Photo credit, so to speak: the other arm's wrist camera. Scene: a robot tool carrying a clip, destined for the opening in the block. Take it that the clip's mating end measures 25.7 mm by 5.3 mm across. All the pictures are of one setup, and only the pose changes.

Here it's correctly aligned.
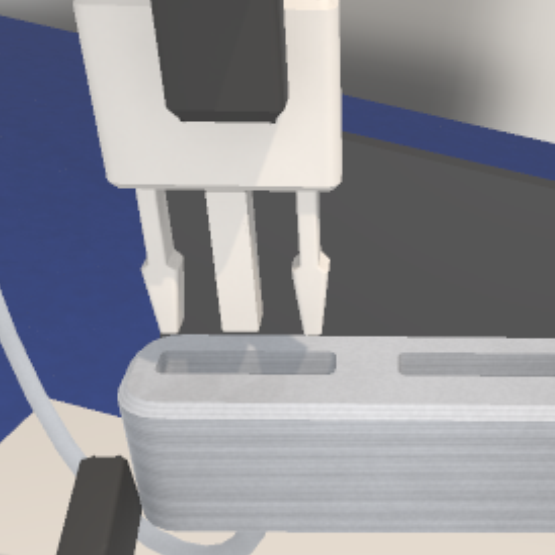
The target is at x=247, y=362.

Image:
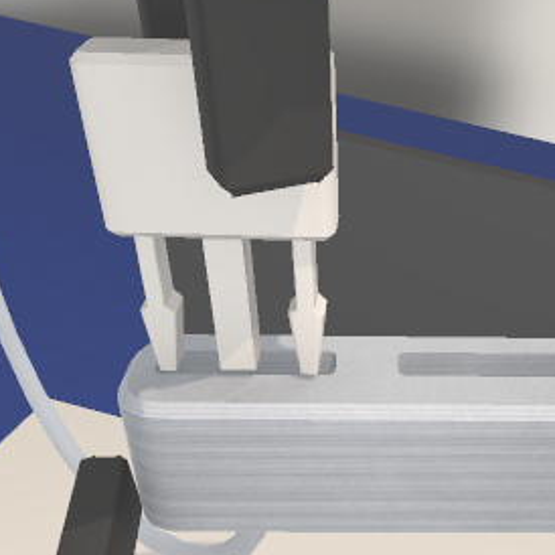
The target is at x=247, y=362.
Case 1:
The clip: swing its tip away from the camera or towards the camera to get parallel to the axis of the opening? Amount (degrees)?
2° towards
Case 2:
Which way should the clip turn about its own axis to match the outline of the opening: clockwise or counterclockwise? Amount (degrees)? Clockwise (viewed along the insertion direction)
2° counterclockwise
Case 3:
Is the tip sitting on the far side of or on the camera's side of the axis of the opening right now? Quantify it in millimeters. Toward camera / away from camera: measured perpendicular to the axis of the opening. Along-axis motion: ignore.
1.7 mm to the camera's side
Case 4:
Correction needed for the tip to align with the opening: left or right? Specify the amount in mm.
0.8 mm right
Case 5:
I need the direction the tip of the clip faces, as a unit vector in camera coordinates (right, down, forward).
[-0.02, 0.78, 0.62]

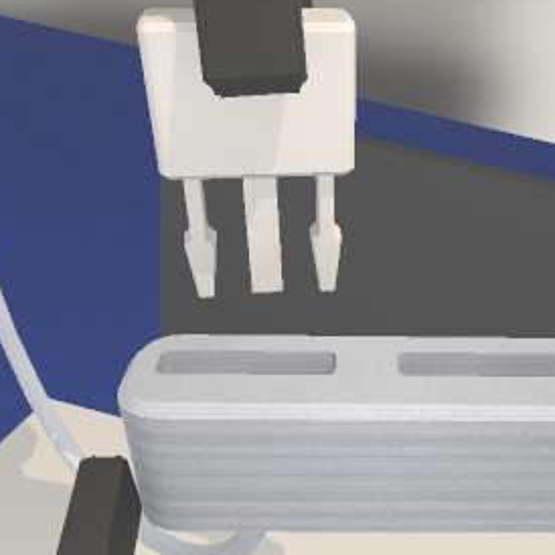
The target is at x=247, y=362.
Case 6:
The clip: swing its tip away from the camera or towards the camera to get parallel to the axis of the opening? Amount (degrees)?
5° towards
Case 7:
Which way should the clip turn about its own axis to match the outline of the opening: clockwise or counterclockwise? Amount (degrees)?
8° clockwise
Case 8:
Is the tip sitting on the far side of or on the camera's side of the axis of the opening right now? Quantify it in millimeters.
23.2 mm to the far side
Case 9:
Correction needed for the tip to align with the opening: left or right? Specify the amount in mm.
4.3 mm left
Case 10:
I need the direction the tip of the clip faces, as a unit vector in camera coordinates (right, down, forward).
[-0.05, 0.75, 0.66]
